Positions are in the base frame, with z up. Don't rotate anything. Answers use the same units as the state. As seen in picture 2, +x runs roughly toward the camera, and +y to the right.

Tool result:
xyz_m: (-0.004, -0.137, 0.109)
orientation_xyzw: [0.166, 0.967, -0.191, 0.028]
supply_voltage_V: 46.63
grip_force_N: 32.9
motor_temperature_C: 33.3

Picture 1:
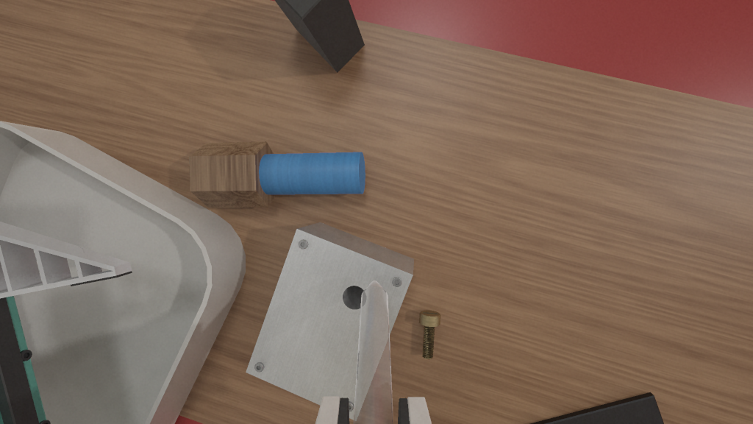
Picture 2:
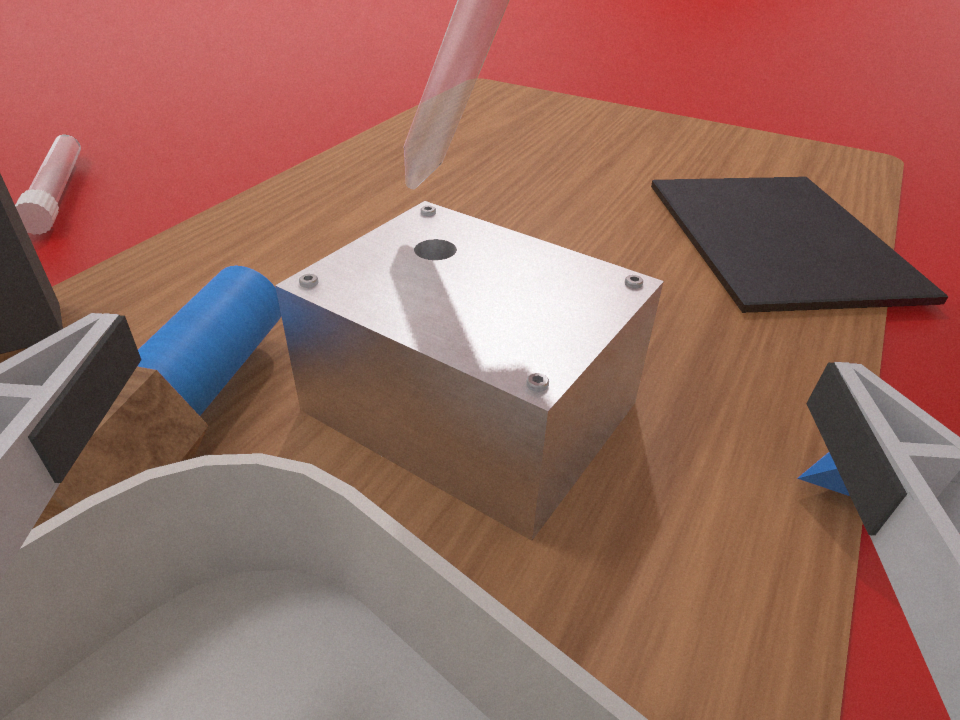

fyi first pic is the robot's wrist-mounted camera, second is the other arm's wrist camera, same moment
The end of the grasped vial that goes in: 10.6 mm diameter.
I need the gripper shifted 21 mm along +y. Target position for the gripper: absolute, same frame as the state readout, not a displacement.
(-0.004, -0.116, 0.109)
